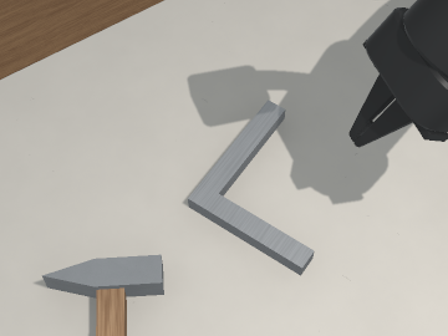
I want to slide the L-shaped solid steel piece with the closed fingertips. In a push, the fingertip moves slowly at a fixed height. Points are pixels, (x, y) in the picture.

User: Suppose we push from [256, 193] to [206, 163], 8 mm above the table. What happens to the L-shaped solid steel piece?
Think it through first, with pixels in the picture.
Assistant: In the picture, it goes mostly left.
The center of mass is at [246, 189].
The push's line passes through the center of mass.
Pushing left, through the center of mass, slides it with almost no turn.
Answer: It slides along with almost no turn.
